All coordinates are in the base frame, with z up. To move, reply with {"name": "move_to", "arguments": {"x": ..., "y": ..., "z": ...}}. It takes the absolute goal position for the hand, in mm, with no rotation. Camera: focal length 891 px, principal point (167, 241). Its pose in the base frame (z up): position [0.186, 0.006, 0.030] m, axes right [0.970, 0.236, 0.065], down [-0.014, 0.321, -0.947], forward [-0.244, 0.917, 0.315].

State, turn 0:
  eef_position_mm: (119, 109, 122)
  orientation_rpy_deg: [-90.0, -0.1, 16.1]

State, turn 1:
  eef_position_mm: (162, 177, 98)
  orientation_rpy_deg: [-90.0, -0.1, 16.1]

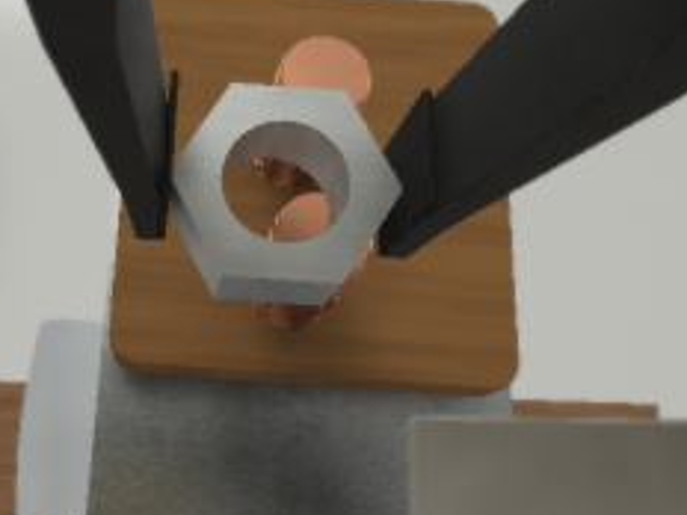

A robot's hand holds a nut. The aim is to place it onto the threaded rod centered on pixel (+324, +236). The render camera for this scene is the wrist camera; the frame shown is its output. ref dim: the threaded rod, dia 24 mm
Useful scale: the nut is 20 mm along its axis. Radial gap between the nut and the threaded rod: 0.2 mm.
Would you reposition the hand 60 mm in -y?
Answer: {"name": "move_to", "arguments": {"x": 162, "y": 117, "z": 98}}

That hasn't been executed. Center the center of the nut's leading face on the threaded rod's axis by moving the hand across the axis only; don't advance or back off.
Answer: {"name": "move_to", "arguments": {"x": 177, "y": 181, "z": 101}}
